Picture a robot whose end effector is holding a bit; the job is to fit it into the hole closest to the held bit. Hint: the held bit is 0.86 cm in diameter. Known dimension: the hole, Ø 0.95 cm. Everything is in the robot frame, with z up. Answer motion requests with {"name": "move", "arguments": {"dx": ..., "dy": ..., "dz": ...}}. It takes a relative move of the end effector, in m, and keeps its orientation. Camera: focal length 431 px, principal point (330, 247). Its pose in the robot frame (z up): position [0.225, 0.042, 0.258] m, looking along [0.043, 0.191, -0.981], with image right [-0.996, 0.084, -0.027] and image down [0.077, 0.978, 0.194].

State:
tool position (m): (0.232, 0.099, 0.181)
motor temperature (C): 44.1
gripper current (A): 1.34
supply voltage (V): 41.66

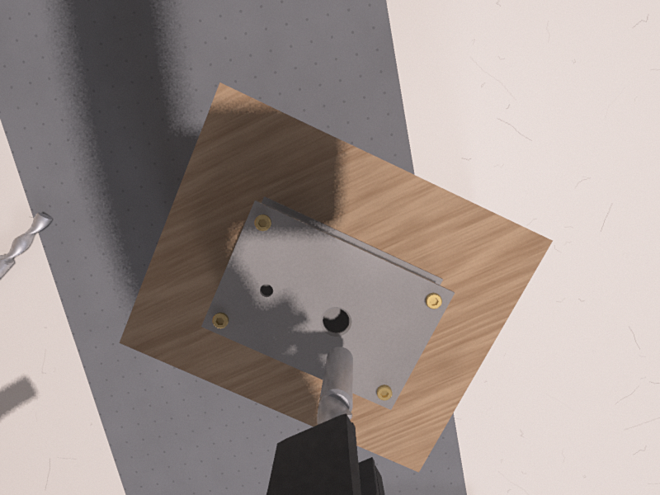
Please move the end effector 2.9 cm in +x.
{"name": "move", "arguments": {"dx": 0.029, "dy": 0.000, "dz": 0.000}}
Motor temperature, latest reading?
44.1 C
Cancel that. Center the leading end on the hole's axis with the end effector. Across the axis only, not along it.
{"name": "move", "arguments": {"dx": 0.001, "dy": -0.007, "dz": 0.000}}
